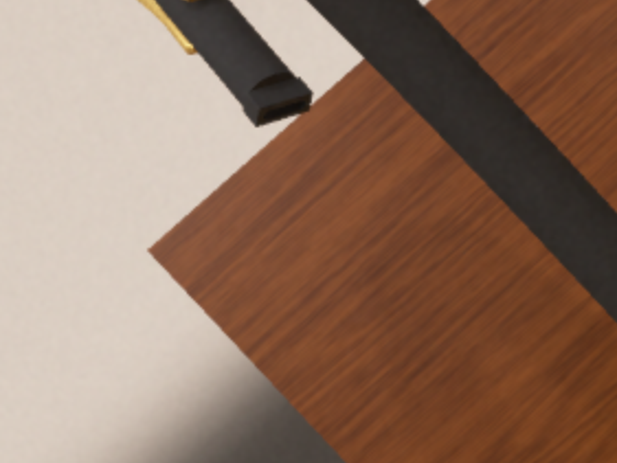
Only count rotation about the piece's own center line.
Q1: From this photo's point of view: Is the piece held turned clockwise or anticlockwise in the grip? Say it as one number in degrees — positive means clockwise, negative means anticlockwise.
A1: 9
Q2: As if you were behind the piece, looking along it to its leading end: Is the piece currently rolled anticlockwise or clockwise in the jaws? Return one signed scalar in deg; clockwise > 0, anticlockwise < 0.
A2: -9
